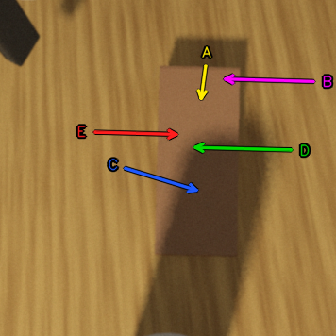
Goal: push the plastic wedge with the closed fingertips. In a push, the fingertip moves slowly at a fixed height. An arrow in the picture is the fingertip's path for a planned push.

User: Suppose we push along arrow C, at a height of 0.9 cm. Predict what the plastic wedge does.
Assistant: It slides, and turns counterclockwise by about 35° (seen from above).
